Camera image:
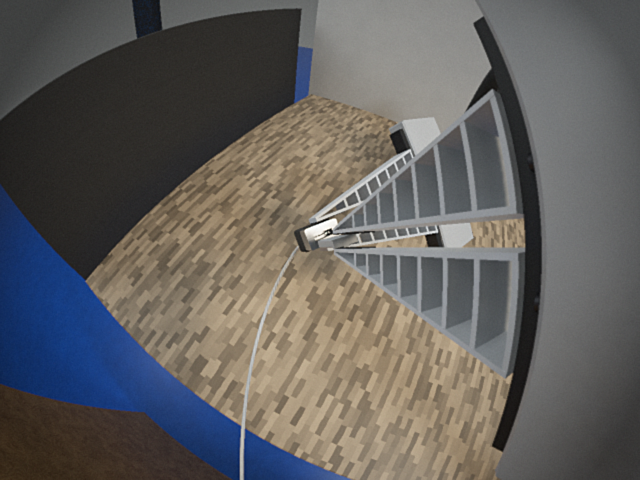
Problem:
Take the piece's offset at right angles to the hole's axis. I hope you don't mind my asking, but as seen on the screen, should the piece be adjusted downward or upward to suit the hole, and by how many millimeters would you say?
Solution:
Upward, 5.4 mm

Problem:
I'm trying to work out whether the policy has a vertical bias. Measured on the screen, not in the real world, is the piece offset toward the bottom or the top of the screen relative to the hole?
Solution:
Bottom

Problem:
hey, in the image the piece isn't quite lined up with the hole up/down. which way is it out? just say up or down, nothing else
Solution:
down

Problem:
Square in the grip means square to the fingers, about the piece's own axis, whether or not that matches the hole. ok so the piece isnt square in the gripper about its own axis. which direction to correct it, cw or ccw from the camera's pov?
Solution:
cw

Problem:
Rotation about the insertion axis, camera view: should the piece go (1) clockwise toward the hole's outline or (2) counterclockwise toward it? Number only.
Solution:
2
